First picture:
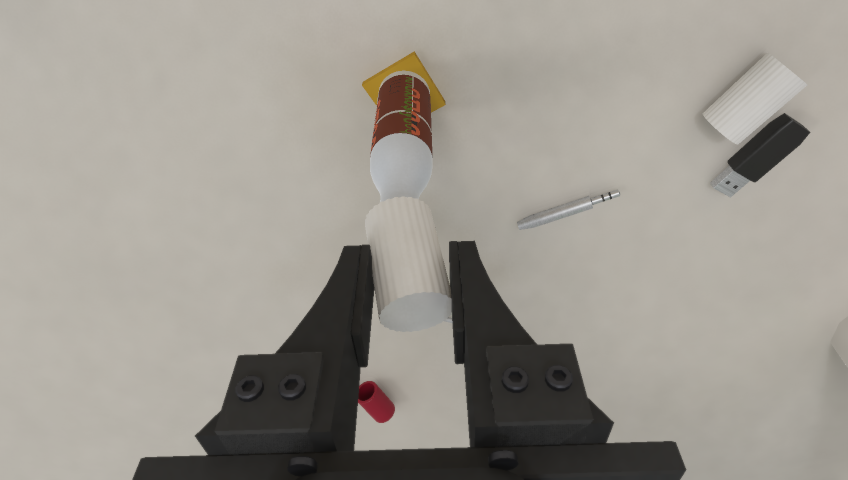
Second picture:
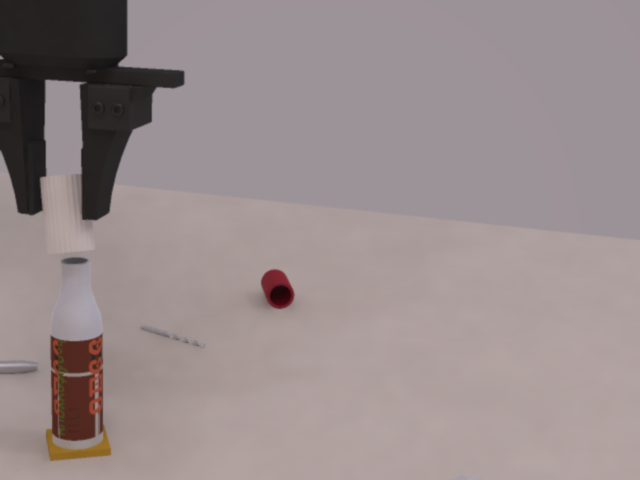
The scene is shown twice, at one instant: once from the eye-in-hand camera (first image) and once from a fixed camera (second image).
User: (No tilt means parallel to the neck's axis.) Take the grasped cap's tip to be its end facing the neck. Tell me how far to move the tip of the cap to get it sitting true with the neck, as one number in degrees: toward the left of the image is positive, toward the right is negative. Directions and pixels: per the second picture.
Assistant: 5°
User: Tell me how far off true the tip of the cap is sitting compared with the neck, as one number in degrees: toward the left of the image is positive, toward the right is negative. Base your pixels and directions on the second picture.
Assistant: -5°
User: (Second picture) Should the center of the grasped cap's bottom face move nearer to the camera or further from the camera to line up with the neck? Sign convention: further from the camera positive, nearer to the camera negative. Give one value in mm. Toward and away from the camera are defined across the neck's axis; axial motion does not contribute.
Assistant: 3.2
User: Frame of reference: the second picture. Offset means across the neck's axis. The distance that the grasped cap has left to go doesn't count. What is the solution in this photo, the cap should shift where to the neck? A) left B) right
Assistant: B
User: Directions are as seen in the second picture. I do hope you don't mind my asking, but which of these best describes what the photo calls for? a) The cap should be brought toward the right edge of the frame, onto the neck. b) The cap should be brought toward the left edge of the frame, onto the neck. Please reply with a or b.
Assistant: a
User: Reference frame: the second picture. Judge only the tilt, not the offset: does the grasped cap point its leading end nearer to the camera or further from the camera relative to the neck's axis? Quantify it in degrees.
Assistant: 14° nearer
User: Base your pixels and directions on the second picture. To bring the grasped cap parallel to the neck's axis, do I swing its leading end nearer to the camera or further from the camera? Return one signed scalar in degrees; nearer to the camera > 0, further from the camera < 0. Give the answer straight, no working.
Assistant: -14
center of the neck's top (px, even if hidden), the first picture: (398, 218)
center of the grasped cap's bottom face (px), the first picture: (398, 219)
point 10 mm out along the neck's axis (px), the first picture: (397, 240)
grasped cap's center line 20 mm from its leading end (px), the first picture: (409, 276)
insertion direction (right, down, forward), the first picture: [-0.01, -0.67, 0.75]
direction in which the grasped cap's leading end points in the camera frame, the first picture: [-0.18, -0.78, 0.60]
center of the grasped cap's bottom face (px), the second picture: (71, 251)
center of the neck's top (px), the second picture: (75, 260)
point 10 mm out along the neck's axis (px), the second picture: (75, 237)
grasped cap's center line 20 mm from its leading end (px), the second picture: (66, 203)
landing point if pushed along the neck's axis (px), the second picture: (71, 262)
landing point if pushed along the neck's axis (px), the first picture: (398, 209)
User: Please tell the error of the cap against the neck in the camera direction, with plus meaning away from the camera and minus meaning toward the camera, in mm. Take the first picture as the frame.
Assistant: -3.6 mm
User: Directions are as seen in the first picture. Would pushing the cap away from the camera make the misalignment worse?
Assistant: No
